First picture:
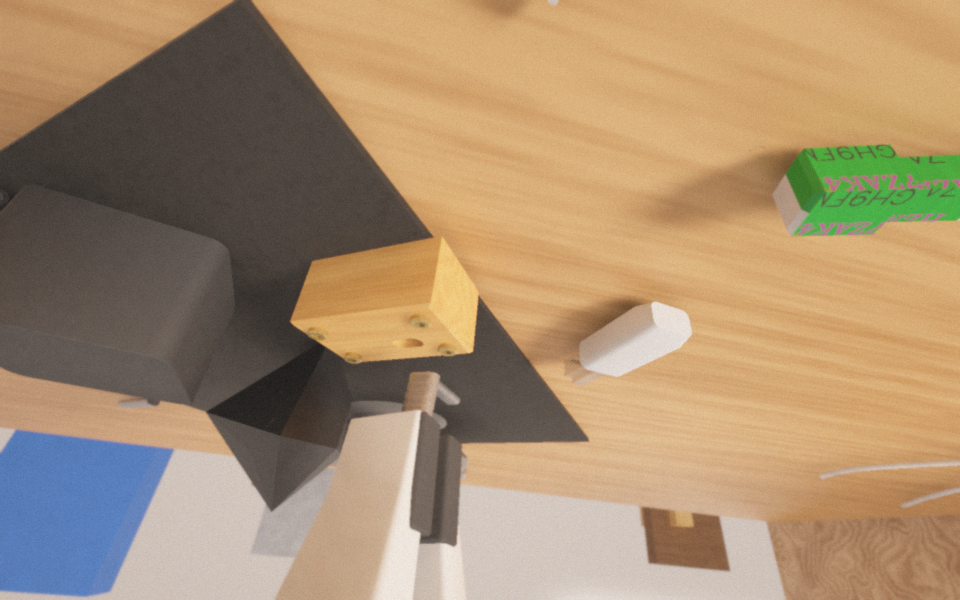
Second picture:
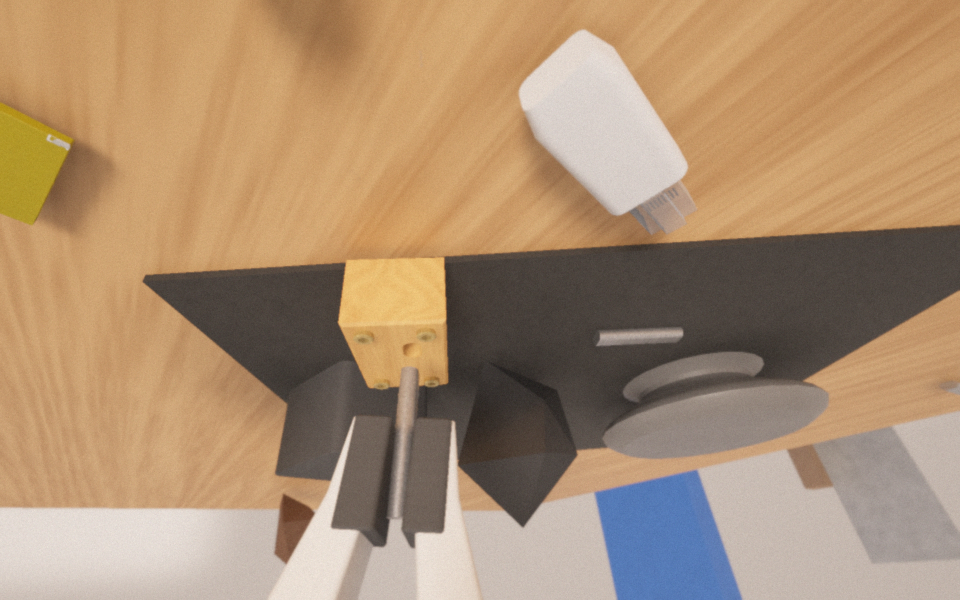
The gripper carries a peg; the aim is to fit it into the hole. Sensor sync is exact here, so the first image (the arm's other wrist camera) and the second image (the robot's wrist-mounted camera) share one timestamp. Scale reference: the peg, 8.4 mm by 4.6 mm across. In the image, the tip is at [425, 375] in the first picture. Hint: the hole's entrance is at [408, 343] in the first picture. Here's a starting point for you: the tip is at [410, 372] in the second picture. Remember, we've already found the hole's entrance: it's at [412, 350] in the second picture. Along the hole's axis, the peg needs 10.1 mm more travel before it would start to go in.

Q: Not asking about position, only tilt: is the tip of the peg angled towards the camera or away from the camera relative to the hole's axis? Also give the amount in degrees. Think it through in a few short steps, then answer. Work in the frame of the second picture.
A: Tip at [410, 372]
30 mm back along its center line: [400, 497]
If it were straight, that would be at [408, 496]
The difference has a component of 0.8 px away from the camera
At about 0.7 px/mm, that's 0.8 / 0.7 = 1.1 mm
Its rear end leans asin(1.1 / 30) = 2° that way, so its tip points towards the camera
Final answer: Towards, 2°
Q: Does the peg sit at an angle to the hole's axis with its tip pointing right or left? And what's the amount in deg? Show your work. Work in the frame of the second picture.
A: Tip at [410, 372]
30 mm back along its center line: [400, 497]
If it were straight, that would be at [408, 496]
The difference has a component of 8.5 px left
At about 4.5 px/mm, that's 8.5 / 4.5 = 1.9 mm
Its rear end leans asin(1.9 / 30) = 4° that way, so its tip points right
Final answer: Right, 4°
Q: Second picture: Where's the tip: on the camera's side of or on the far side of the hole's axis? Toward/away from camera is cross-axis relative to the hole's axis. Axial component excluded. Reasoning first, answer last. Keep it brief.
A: The second picture: tip at [410, 372], hole at [412, 350]
The first picture: tip at [425, 375], hole at [408, 343]
Let g be the gap along the axis, d the offset away from the second picture's camera, and s the offset to the right in the second picture
s ≈ -0.5 mm
In the second picture it looks 5.8 mm out along the axis: 0.89 g + 0.45 d = 5.8
In the first picture it looks 6.0 mm across the axis (right is positive): -0.88 d + 0.47 s = 6.0
Solving: g = 10.1 mm, d = -7.1 mm
Final answer: Camera's side
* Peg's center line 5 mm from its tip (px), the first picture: [421, 393]
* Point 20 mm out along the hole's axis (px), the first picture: [395, 412]
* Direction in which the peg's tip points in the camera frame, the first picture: [0.14, -0.82, 0.55]
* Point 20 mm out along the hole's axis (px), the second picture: [411, 417]
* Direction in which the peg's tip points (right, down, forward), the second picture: [-0.01, -0.85, 0.52]
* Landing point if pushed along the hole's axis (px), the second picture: [411, 339]
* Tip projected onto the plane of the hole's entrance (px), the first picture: [430, 341]
